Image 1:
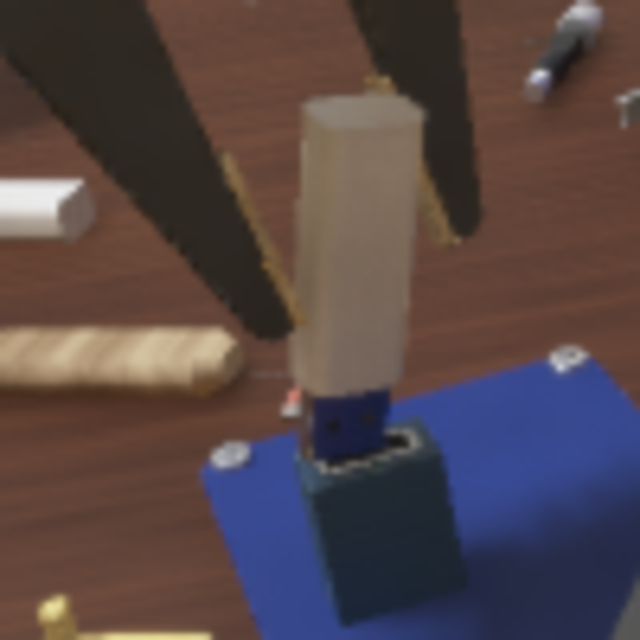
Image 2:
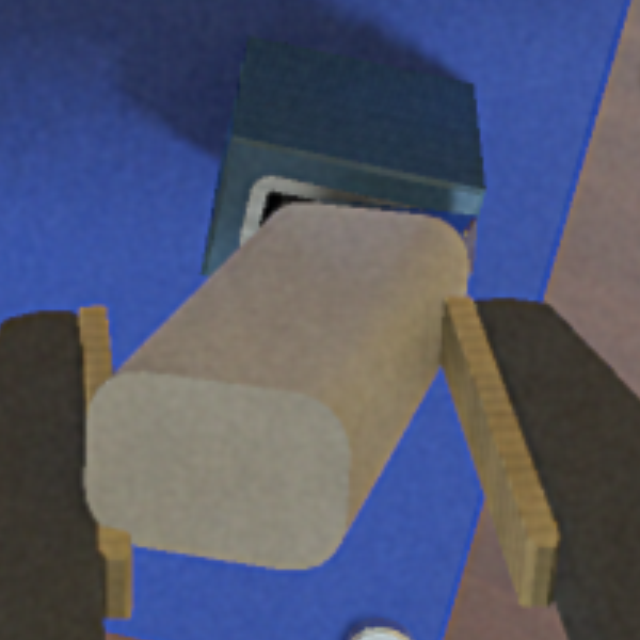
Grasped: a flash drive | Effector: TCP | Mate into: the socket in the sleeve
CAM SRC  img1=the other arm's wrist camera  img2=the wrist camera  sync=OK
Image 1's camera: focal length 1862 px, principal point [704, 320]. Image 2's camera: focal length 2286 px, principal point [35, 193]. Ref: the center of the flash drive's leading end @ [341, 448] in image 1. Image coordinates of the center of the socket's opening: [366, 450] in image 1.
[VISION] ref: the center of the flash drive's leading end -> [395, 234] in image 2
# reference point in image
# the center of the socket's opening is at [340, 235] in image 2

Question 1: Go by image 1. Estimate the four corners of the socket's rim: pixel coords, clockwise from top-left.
[320, 455], [403, 431], [412, 446], [328, 470]
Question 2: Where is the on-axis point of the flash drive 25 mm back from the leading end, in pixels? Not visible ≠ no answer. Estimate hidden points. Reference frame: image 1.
[352, 293]
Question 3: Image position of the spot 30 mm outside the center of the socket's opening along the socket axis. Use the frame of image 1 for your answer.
[327, 264]
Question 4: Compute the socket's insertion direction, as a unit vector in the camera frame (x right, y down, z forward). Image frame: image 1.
[0.10, 0.88, 0.46]
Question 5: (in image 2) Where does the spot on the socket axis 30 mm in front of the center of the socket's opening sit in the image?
[332, 421]
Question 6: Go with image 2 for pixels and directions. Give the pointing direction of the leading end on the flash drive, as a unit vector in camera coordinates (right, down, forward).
[0.33, -0.23, 0.92]
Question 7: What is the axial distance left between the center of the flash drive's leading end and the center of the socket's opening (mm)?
2.7
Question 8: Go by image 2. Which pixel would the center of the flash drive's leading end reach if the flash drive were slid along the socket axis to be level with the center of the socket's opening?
[395, 220]
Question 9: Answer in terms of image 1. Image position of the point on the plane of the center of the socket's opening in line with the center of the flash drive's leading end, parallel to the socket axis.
[344, 464]
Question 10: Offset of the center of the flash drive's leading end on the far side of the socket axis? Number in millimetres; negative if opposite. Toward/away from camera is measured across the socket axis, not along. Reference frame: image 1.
-2.6
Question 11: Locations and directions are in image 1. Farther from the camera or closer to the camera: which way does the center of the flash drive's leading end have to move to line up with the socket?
Farther
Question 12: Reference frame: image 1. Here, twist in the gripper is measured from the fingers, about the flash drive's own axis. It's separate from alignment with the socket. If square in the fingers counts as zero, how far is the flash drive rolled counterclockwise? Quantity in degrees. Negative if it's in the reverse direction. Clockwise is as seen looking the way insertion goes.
-3
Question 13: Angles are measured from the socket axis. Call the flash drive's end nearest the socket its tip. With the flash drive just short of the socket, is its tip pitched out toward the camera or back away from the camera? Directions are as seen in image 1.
Back away from the camera
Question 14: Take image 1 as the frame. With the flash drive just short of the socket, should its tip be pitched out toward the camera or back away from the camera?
Out toward the camera
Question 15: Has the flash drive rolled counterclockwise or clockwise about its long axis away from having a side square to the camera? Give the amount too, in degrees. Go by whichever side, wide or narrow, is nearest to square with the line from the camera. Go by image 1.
Hard to tell from this view: probably between 1° clockwise and 34° counterclockwise. A closer look or another angle would help.
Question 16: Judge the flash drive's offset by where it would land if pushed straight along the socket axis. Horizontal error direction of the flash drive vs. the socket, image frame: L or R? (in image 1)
L
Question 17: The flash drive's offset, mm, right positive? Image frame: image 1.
-3.4 mm
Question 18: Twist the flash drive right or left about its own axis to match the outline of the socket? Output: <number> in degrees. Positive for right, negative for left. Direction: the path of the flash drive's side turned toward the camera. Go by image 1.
-10
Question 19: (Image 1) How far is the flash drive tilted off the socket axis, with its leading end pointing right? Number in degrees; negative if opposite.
-13
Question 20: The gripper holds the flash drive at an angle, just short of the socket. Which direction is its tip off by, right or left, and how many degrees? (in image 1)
Left, 13 degrees
